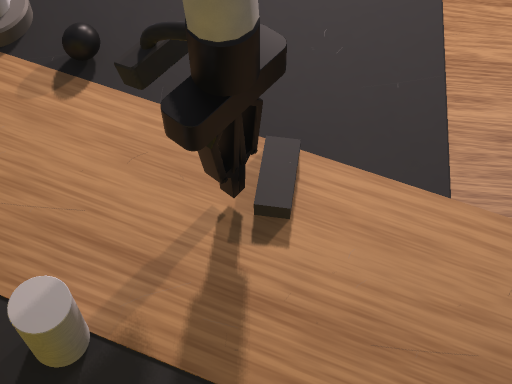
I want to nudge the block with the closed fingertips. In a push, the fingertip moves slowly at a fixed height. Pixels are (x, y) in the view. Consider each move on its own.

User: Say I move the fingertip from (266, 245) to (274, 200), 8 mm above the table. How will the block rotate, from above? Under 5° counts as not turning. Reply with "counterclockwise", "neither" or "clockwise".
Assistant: neither

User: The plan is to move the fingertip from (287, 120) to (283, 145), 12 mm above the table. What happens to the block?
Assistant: It slides along with almost no turn.

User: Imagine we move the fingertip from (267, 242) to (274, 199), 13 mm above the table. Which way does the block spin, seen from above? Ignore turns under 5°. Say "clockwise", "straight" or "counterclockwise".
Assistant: straight

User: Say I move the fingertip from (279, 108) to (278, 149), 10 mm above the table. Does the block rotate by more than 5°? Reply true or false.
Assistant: false
